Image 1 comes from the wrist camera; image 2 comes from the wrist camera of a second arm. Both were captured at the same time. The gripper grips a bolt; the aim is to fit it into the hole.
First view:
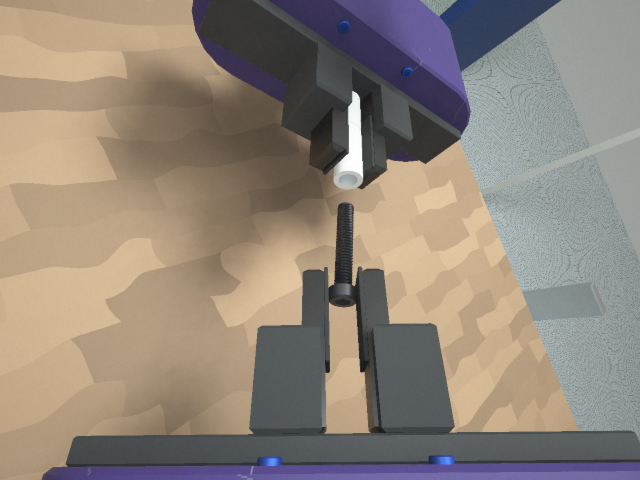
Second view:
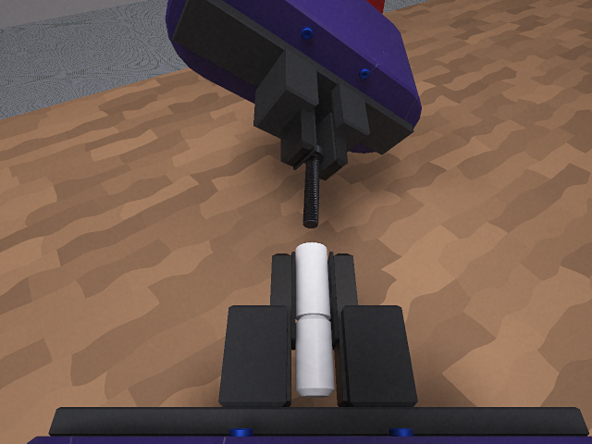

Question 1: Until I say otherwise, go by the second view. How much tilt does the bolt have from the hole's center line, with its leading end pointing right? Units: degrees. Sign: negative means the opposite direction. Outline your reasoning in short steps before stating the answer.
Leading end at [310, 224]
30 mm back along its center line: [312, 163]
If it were straight, that would be at [308, 164]
The difference has a component of 3.8 px right
At about 2.38 px/mm, that's 3.8 / 2.38 = 1.6 mm
Its tail end leans asin(1.6 / 30) = 3° that way, so its leading end points left
Answer: -3
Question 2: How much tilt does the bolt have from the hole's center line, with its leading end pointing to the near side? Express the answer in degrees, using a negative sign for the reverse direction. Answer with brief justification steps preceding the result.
Leading end at [310, 224]
30 mm back along its center line: [312, 163]
If it were straight, that would be at [308, 164]
The difference has a component of 0.6 px to the near side
At about 1.62 px/mm, that's 0.6 / 1.62 = 0.4 mm
Its tail end leans asin(0.4 / 30) = 1° that way, so its leading end points to the far side
Answer: -1
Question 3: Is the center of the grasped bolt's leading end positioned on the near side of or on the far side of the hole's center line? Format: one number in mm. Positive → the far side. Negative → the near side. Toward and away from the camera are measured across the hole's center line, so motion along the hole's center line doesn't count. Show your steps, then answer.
The second view: leading end at [310, 224], hole at [311, 250]
The first view: leading end at [345, 206], hole at [348, 180]
Let g be the gap along the axis, d the offset away from the second view's camera, and s the offset to the right in the second view
s ≈ 0.0 mm
In the second view it looks 9.3 mm out along the axis: 0.89 g - 0.46 d = 9.3
In the first view it looks 9.4 mm out along the axis: 0.77 g + 0.48 d - 0.42 s = 9.4
Solving: g = 11.2 mm, d = 1.5 mm
Answer: 1.5
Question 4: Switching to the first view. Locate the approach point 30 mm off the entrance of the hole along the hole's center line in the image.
[349, 250]
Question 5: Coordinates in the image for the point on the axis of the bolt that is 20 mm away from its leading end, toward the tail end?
[344, 254]
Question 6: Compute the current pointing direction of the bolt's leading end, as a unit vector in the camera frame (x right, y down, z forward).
[0.06, -0.84, 0.53]
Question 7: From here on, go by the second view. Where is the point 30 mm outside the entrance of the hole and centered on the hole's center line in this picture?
[309, 183]
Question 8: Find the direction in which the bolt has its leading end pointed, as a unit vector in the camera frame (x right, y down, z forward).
[-0.05, 0.85, -0.52]
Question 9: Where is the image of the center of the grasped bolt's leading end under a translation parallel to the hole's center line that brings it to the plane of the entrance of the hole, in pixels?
[311, 252]
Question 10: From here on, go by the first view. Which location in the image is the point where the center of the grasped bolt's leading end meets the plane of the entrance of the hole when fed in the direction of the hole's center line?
[345, 182]
